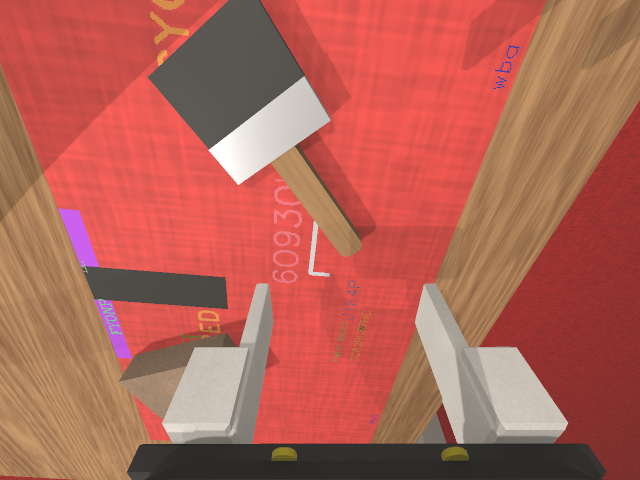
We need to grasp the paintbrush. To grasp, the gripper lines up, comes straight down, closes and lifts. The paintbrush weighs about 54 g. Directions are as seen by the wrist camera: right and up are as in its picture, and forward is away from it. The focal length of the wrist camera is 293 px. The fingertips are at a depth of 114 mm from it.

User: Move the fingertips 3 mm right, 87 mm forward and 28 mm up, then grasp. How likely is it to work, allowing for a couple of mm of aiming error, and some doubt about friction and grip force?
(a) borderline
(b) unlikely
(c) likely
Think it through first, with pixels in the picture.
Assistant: Open fingertips: (296, 234) and (379, 234)
Their height above the table: 14 mm
Way in: clear.
Between the pads: nothing. They close 2 mm short of it.
Answer: b

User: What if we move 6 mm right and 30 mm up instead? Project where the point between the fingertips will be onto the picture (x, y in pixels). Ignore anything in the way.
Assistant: (360, 226)

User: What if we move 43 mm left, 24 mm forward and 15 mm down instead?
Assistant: (249, 322)

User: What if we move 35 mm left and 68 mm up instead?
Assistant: (255, 128)

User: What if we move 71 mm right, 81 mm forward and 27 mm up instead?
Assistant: (440, 235)
